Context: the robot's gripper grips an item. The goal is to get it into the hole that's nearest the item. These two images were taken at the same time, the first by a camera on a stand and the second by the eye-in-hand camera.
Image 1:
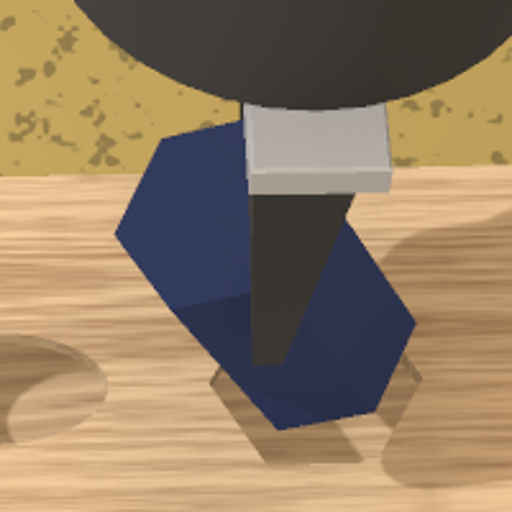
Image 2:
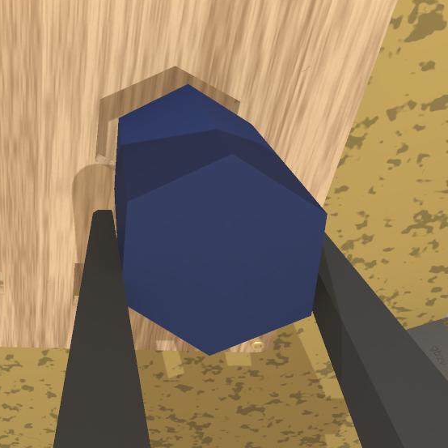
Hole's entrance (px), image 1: [315, 380]
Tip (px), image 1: [320, 342]
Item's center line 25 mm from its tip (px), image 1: [278, 289]
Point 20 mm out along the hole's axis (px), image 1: [322, 329]
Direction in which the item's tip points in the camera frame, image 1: [0.36, 0.33, 0.87]
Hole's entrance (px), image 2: [165, 132]
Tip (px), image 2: [181, 157]
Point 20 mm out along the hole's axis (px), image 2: [175, 182]
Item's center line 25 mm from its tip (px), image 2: [194, 191]
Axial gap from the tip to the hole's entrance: 9.9 mm
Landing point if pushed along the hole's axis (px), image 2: [175, 133]
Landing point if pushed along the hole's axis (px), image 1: [316, 367]
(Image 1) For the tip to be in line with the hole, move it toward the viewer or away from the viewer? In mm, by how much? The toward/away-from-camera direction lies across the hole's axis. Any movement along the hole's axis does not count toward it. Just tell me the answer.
2.9 mm toward
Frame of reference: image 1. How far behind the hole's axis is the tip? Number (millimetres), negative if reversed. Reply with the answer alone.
+2.9
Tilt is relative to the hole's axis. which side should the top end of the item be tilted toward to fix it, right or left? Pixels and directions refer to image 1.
right
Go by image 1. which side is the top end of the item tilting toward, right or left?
left
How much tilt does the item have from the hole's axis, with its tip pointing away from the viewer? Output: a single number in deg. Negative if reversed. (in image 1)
+9
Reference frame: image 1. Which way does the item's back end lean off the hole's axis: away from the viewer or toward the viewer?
Toward
